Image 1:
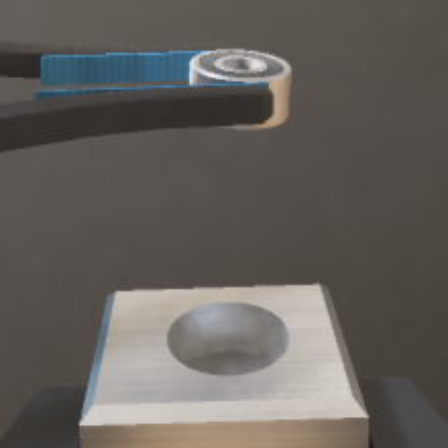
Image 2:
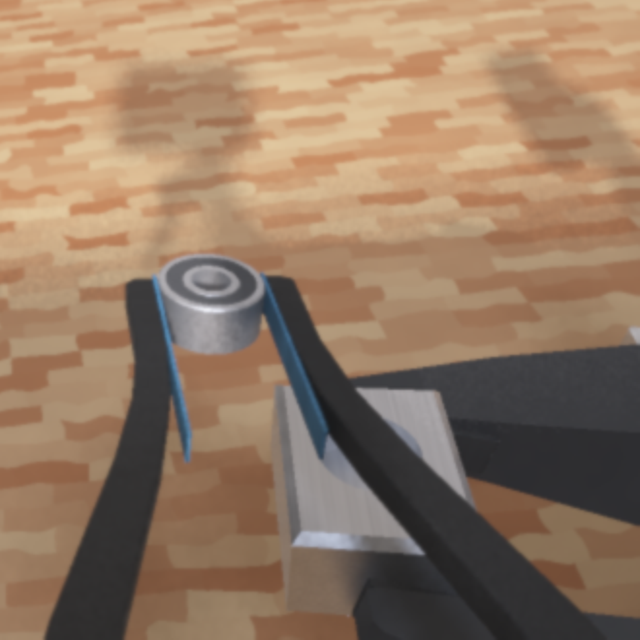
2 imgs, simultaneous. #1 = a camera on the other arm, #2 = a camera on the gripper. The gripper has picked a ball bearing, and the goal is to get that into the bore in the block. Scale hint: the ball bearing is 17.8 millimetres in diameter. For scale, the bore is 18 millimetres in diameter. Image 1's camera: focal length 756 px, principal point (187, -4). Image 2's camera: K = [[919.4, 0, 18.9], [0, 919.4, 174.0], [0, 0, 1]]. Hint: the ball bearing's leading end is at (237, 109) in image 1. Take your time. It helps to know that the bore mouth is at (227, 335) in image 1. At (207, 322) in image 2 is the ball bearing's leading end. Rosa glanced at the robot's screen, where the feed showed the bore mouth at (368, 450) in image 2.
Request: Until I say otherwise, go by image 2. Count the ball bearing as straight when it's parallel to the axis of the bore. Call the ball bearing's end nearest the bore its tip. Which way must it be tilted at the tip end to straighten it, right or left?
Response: right
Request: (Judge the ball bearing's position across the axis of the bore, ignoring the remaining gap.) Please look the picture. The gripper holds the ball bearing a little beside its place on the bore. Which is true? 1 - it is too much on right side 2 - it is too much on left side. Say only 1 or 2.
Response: 2
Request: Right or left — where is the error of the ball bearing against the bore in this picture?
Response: Left
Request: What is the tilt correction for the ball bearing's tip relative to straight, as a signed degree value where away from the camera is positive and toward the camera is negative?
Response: +6°
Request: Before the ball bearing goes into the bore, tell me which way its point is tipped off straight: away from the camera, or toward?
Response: Toward
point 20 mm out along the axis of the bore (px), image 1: (222, 207)
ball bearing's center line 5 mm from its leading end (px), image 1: (239, 83)
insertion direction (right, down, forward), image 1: [0.05, 0.99, 0.15]
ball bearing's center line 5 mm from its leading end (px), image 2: (209, 298)
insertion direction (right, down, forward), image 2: [0.10, 0.85, 0.51]
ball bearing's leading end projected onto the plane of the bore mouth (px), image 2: (206, 427)
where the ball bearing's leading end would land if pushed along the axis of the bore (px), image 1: (242, 243)
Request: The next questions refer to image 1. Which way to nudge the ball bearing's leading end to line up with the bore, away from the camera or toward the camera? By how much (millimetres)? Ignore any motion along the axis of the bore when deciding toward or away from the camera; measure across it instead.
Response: toward, 28.3 mm
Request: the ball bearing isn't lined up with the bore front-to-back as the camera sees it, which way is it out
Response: back, away from the camera
